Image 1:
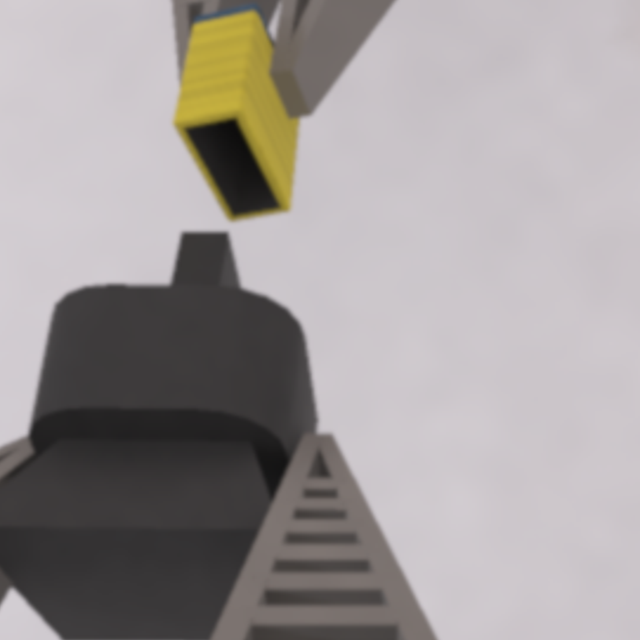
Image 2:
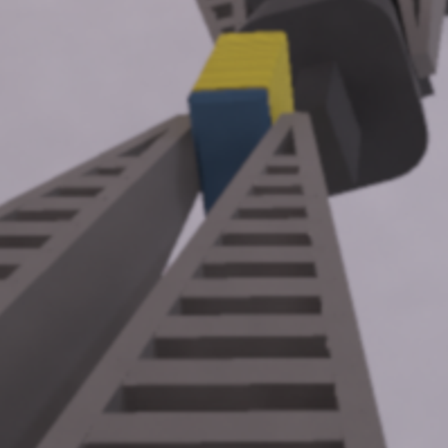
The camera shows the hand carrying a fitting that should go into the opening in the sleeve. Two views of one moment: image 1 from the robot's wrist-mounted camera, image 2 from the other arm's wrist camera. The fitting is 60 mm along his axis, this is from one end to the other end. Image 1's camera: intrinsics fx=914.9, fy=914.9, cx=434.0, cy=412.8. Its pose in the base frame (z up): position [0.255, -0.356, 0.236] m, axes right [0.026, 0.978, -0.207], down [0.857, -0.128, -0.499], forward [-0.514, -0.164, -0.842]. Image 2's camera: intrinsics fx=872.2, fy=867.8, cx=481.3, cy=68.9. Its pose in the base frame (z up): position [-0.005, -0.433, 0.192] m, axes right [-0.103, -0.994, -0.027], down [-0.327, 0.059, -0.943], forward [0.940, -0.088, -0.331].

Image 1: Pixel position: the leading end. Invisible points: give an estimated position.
(215, 267)
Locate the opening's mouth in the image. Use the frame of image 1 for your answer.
(234, 169)
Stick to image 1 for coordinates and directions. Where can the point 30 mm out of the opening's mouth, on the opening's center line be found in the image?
(212, 314)
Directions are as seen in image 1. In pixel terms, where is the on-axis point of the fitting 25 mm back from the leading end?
(194, 385)
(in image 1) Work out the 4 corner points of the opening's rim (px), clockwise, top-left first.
(182, 127), (236, 116), (281, 208), (233, 217)
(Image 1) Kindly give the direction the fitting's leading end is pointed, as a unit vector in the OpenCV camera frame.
[0.00, -0.84, 0.55]
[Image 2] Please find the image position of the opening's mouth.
(258, 90)
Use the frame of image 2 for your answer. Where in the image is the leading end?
(321, 151)
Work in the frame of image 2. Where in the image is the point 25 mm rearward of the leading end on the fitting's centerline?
(331, 99)
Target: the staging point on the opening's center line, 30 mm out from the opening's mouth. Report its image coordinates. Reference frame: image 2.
(277, 34)
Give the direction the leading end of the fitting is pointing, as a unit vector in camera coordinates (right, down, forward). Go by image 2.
[0.09, 0.37, -0.93]
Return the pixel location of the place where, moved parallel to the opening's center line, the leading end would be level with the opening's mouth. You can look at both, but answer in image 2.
(319, 163)
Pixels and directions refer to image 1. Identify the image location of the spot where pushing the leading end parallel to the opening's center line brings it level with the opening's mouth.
(218, 246)
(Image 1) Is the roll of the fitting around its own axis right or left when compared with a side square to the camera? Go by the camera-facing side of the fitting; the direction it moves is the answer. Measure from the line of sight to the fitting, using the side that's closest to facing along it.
left
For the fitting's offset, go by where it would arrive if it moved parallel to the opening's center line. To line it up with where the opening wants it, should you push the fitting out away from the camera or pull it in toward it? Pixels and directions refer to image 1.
Pull in
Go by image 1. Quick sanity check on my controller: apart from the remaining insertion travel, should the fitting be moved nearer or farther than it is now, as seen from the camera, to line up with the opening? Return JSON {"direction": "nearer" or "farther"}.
{"direction": "nearer"}
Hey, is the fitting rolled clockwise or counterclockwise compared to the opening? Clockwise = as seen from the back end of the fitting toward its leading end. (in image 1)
clockwise
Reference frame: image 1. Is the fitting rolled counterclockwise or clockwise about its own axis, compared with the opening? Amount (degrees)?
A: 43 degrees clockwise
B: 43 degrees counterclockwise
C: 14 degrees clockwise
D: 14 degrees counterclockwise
C
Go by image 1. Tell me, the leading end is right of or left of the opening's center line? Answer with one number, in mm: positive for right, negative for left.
-0.7
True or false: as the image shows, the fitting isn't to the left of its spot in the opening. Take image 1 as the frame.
False
